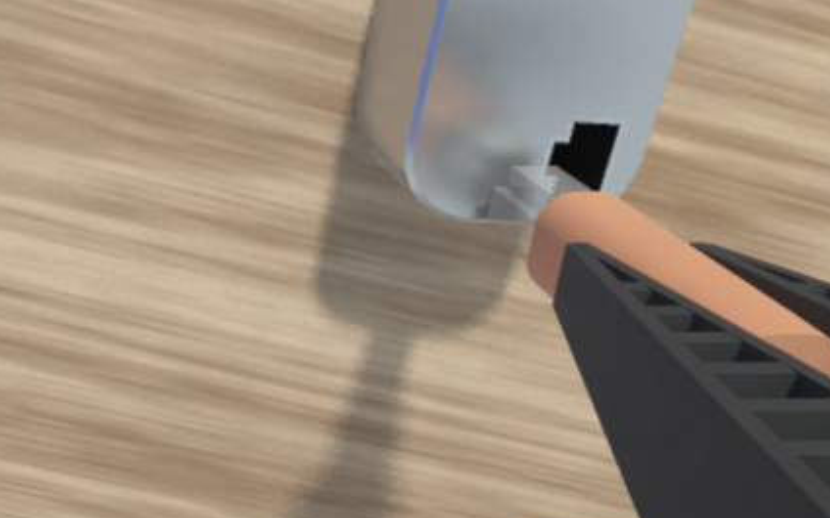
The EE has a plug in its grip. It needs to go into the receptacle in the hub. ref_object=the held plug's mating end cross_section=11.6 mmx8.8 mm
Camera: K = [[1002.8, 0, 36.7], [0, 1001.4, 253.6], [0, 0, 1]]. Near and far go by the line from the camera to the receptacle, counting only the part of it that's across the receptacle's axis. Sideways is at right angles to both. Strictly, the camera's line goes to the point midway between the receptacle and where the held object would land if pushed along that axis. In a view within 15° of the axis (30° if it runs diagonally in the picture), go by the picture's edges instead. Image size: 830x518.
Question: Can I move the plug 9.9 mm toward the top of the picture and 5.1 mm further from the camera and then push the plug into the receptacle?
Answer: Not yet. Twist the plug 4° clockwise, as seen from its back end. Then make that move, and slide it straight in.
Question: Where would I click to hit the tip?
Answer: [525, 201]
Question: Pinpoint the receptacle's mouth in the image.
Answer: [586, 160]
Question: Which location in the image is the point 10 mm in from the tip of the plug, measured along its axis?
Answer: [556, 226]
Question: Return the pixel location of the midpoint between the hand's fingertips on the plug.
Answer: [630, 274]
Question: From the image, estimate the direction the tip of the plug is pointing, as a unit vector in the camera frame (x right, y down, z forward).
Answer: [0.00, -0.40, 0.92]
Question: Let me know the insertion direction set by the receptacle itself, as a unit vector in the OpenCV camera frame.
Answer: [0.00, -0.40, 0.92]
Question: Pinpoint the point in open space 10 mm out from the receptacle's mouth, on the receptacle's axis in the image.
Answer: [620, 182]
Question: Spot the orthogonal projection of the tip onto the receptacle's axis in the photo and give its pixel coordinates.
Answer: [597, 167]
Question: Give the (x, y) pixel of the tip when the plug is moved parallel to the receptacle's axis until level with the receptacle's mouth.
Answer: [516, 194]
